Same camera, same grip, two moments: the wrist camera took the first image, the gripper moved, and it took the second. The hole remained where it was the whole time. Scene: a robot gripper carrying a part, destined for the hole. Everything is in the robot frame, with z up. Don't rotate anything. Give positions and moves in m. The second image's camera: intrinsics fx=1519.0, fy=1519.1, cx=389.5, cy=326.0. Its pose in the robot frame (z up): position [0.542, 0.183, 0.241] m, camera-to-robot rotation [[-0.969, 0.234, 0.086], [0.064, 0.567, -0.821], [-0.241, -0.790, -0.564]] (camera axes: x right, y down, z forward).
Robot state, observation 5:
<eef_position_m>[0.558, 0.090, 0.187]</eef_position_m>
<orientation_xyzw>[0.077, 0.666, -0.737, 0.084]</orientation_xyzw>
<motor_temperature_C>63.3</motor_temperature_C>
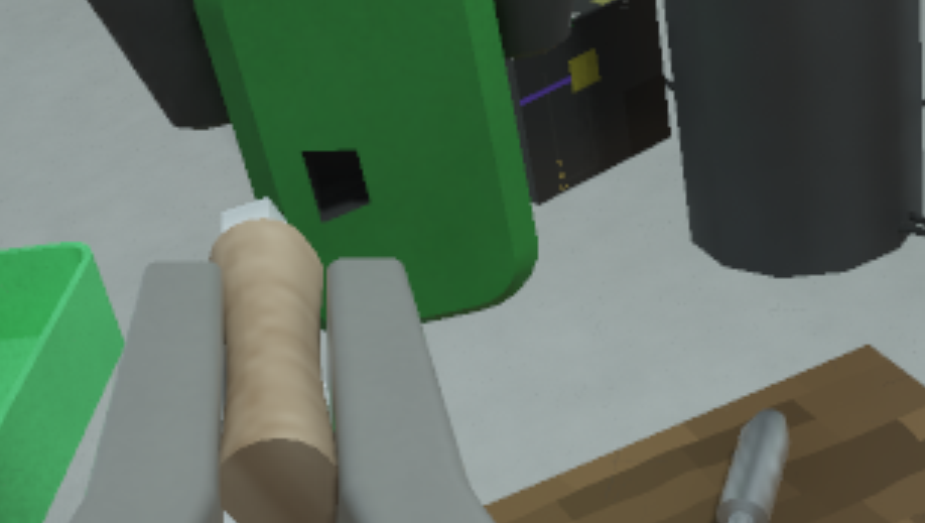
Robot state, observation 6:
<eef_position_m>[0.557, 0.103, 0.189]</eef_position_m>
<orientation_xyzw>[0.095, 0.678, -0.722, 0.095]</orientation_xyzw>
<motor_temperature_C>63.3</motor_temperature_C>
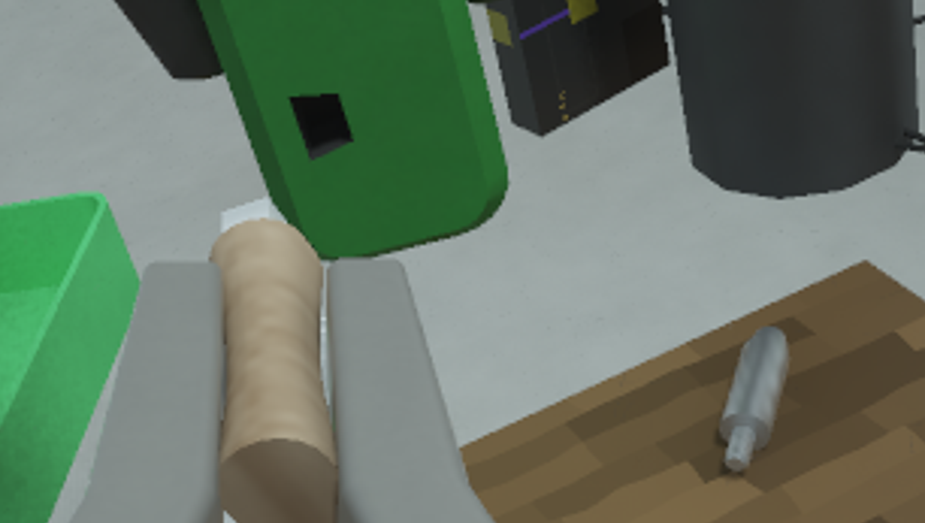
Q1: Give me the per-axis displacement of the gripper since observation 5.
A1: [-0.001, 0.013, 0.002]

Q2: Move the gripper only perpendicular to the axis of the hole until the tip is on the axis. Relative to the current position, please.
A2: [-0.004, 0.000, -0.003]
